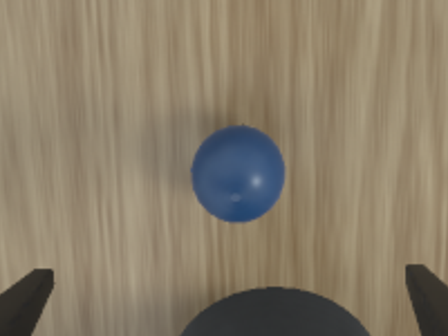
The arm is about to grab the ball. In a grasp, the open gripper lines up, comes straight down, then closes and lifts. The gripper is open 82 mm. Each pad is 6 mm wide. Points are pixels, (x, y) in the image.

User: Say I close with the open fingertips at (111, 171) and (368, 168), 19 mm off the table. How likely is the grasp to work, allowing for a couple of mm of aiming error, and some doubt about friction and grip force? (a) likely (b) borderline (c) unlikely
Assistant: b
